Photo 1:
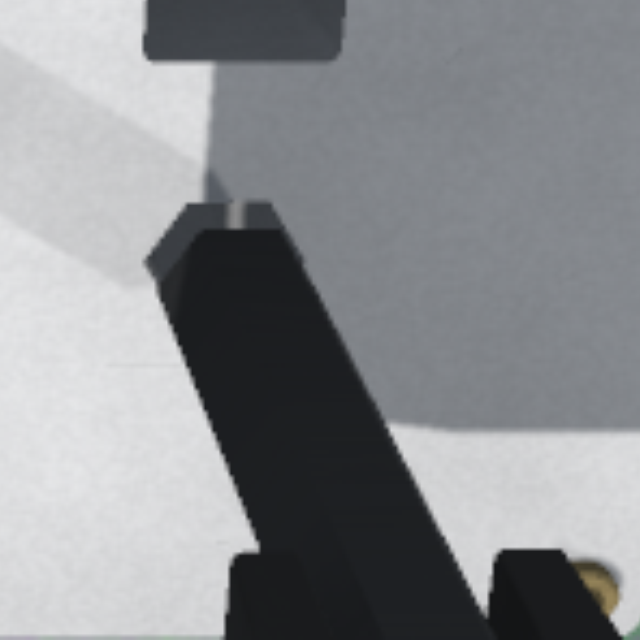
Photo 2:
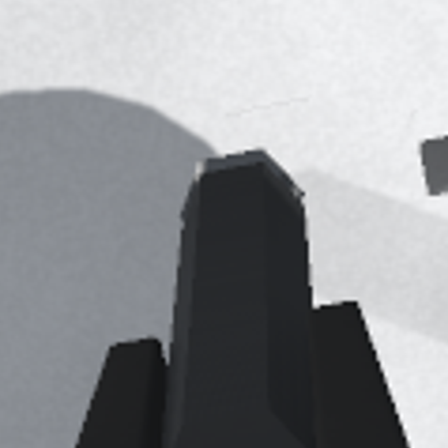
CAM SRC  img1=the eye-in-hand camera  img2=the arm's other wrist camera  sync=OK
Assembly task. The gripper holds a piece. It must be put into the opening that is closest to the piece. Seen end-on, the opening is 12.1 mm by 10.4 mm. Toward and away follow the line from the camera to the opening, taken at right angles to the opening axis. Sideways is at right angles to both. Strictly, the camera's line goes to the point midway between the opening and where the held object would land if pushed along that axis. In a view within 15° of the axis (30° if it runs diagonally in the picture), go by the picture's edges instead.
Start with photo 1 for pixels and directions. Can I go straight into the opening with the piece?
Yes. It's lined up and straight, so guide it straight in.
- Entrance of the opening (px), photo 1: (224, 262)
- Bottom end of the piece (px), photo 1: (235, 288)
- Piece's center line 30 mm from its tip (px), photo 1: (379, 602)
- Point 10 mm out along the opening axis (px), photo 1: (260, 349)
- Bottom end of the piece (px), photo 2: (243, 217)
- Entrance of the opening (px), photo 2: (242, 205)
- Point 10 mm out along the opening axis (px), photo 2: (244, 244)
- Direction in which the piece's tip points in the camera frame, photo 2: [0.00, -0.34, 0.94]
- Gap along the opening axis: 0.003 m
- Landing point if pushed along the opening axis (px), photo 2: (242, 205)
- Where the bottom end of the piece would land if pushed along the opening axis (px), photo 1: (224, 261)
